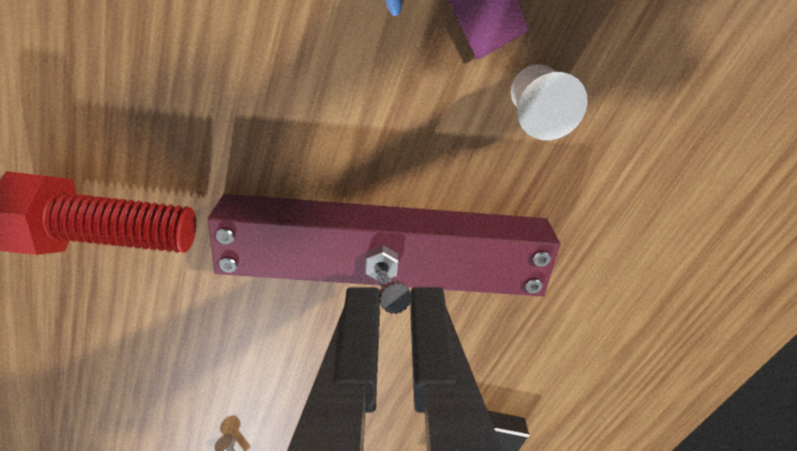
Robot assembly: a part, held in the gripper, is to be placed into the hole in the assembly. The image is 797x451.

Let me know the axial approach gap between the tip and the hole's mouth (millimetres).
0.8 mm
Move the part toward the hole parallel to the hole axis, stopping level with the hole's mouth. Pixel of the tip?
(381, 274)
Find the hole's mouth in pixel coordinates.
(381, 268)
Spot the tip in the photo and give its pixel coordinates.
(381, 275)
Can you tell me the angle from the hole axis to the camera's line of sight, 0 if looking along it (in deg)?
36°
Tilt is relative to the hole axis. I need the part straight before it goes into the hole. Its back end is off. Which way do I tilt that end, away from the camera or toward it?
Away from the camera.
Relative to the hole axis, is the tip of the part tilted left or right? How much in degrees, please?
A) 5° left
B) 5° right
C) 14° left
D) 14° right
C
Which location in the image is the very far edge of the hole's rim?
(381, 273)
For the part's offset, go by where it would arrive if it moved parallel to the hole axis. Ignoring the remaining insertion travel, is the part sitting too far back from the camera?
Yes.
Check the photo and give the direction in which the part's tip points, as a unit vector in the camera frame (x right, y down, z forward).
[-0.25, -0.26, 0.93]
